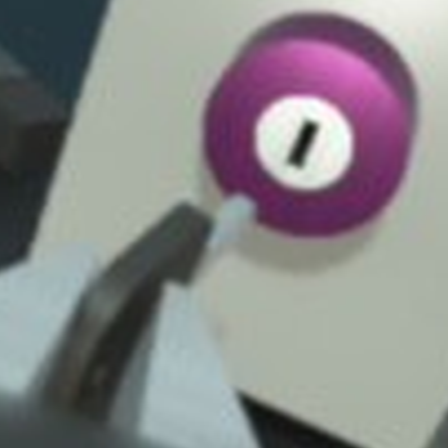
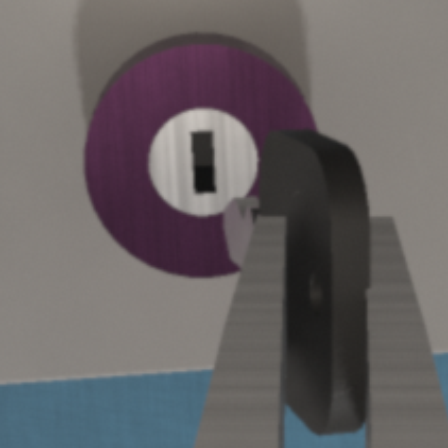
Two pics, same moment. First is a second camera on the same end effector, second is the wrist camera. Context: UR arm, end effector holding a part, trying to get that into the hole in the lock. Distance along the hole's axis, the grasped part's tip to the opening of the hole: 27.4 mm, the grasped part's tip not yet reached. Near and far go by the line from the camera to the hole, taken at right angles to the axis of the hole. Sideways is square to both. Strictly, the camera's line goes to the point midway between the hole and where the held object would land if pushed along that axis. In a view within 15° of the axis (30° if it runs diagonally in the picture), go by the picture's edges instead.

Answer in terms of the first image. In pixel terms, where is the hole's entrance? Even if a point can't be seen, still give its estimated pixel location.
[303, 143]
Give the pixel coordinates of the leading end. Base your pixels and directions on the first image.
[244, 213]
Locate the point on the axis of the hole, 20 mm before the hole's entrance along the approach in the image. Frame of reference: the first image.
[274, 206]
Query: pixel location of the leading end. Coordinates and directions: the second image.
[235, 218]
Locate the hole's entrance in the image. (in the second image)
[203, 162]
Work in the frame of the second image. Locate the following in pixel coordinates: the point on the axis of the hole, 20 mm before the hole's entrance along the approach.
[205, 194]
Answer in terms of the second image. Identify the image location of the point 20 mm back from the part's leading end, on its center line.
[279, 251]
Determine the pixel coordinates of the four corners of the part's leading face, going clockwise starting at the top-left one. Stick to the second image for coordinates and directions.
[224, 209], [246, 207], [246, 228], [224, 229]
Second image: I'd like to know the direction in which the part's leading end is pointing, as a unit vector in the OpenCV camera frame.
[-0.27, -0.09, 0.96]
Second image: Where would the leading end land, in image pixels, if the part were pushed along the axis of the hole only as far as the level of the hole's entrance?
[228, 171]
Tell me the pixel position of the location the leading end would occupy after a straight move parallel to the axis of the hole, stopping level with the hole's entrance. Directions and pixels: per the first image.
[287, 126]
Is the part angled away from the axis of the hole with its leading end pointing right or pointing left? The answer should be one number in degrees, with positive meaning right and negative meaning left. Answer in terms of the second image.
-11
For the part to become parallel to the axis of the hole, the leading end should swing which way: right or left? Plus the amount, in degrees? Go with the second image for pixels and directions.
11 deg right
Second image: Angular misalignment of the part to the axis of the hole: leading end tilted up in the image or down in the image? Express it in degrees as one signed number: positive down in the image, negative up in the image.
3
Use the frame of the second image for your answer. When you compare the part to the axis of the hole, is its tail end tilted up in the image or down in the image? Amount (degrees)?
3 deg up
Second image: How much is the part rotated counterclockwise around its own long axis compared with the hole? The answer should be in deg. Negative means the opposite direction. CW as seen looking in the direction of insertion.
-3
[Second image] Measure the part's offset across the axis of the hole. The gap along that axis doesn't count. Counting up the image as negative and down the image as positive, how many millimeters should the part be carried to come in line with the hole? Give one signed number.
-1.3 mm
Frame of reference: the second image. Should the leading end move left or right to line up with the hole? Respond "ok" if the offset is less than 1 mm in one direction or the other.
Left
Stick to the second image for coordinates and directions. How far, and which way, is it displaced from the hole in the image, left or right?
3.2 mm right
